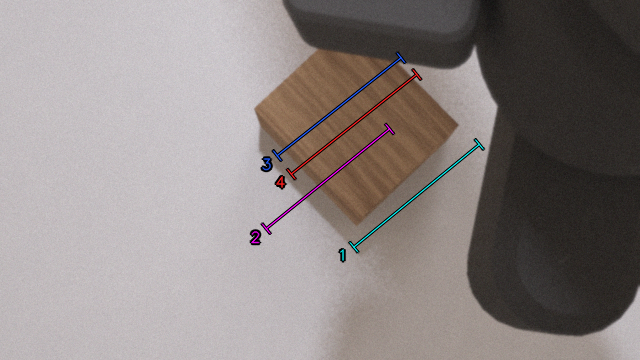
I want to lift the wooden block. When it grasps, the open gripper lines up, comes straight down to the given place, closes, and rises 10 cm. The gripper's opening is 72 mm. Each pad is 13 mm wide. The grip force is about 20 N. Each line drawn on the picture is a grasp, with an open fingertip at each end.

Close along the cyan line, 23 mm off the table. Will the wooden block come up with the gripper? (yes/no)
no
